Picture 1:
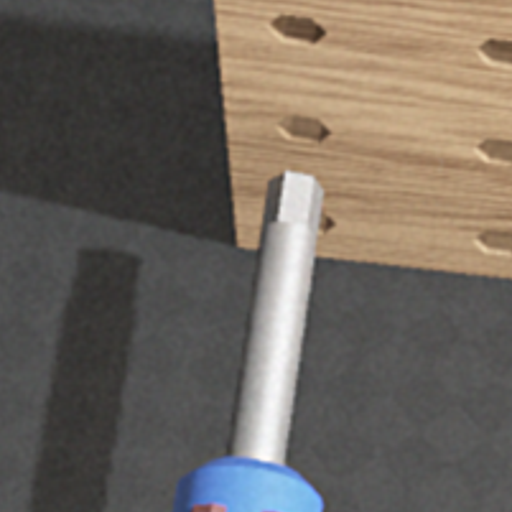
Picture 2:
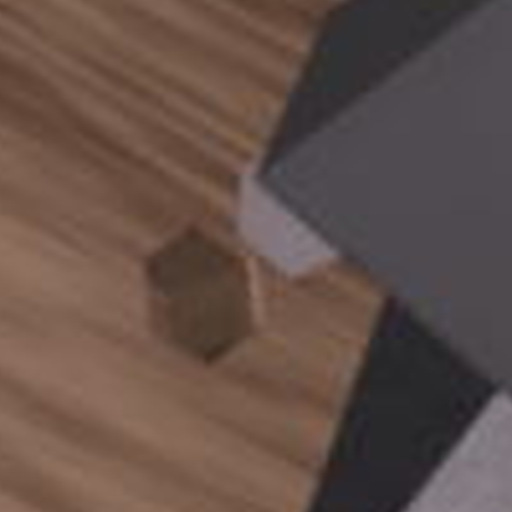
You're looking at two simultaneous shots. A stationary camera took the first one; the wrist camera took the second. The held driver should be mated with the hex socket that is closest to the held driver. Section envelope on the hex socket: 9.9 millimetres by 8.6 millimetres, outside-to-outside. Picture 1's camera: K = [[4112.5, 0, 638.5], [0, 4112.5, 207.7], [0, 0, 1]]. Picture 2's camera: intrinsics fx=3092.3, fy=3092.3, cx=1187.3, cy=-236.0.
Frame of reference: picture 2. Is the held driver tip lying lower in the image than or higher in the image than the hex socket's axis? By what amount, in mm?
Higher, 2.6 mm

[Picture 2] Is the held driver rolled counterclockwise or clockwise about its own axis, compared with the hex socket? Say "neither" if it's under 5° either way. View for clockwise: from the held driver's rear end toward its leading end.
Clockwise

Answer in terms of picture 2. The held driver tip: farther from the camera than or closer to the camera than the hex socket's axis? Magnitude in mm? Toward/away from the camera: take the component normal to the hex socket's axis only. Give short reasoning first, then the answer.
Picture 2: leading end at (289,213), hex socket at (203,293)
Picture 1: leading end at (296,182), hex socket at (303,129)
Let g be the gap along the axis, d the offset away from picture 2's camera, and s the offset downward in picture 2
s ≈ -2.6 mm
In picture 2 it looks 7.1 mm out along the axis: 0.56 g + 0.83 d + 0.01 s = 7.1
In picture 1 it looks 8.9 mm out along the axis: 0.88 g + 0.4 d - 0.27 s = 8.9
Solving: g = 7.8 mm, d = 3.3 mm
Answer: Farther, 3.3 mm
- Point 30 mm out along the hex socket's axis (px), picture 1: (276,288)
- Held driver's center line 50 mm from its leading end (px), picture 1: (255,453)
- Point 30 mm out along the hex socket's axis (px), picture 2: (463,179)
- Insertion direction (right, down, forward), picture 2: [-0.73, 0.34, 0.59]
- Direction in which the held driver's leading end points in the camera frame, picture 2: [-0.72, 0.35, 0.60]
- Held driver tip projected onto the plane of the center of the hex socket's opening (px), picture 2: (225,242)
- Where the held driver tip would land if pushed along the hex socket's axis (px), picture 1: (303,141)

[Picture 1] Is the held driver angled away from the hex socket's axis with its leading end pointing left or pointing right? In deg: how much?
Left, 1°
